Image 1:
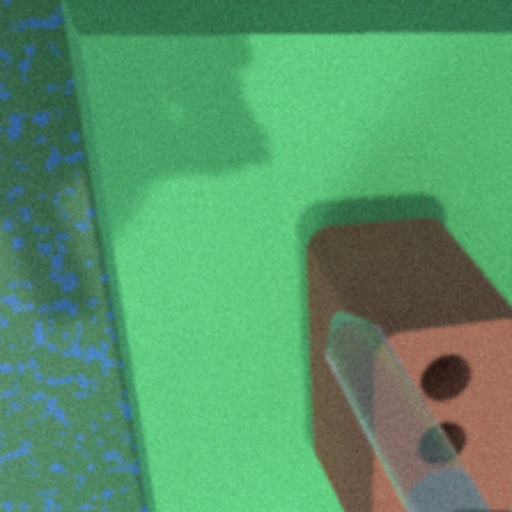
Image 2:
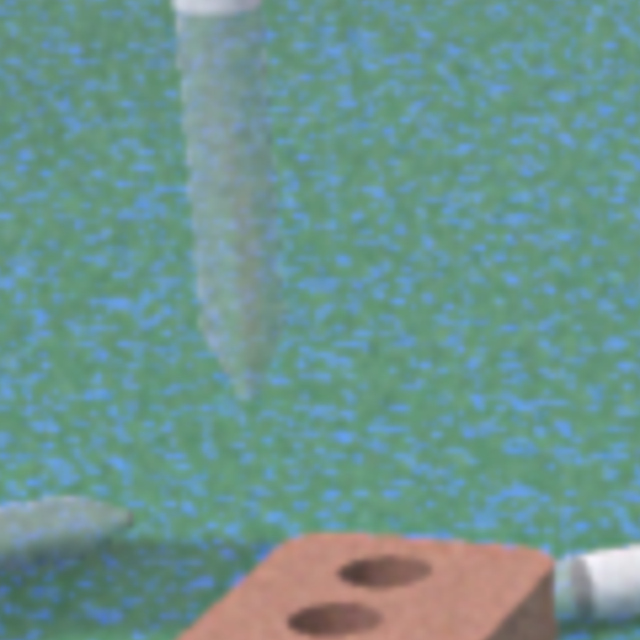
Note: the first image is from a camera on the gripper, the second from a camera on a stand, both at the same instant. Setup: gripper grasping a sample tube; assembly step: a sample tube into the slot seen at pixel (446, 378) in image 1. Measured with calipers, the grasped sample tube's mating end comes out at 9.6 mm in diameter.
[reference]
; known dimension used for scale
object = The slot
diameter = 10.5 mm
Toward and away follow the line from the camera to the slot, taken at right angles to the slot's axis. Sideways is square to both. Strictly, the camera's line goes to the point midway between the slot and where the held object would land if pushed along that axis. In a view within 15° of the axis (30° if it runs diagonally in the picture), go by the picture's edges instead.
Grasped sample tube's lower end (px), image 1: [340, 318]
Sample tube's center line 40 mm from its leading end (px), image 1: [424, 468]
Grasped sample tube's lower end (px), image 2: [249, 395]
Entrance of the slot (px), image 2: [384, 572]
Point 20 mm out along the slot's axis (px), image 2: [376, 400]
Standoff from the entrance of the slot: 1.17 cm
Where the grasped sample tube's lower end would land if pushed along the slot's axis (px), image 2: [254, 491]
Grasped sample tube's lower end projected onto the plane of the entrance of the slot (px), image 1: [319, 284]

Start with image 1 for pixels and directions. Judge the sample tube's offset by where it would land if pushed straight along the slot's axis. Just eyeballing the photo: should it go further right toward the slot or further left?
It should go further right.

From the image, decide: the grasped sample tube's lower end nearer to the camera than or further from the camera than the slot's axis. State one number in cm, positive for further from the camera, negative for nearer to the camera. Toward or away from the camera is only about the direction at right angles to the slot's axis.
-3.12

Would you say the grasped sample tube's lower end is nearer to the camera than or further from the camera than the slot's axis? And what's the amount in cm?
Nearer, 3.12 cm

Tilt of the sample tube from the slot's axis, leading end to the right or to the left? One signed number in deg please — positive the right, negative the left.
+1

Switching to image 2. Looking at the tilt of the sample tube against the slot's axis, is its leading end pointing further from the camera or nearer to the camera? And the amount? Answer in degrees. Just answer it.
Further, 1°
